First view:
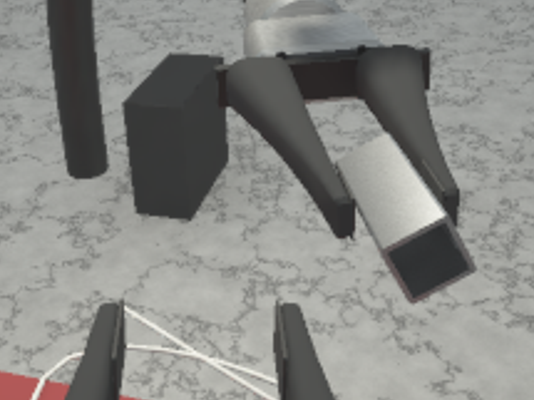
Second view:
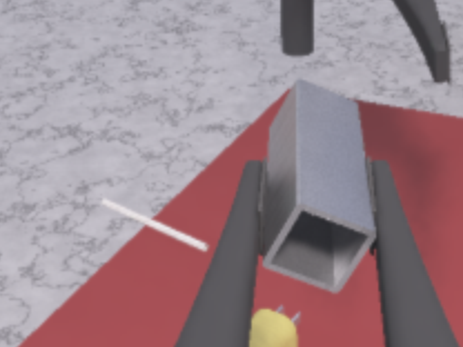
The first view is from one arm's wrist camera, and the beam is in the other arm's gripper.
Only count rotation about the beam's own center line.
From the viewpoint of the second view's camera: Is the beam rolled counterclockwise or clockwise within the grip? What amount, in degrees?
Clockwise, 26.6 degrees
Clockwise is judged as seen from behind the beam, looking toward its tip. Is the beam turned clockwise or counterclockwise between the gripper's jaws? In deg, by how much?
Clockwise, 26.6 degrees
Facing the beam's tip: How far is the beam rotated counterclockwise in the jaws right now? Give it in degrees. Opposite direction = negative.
26.6
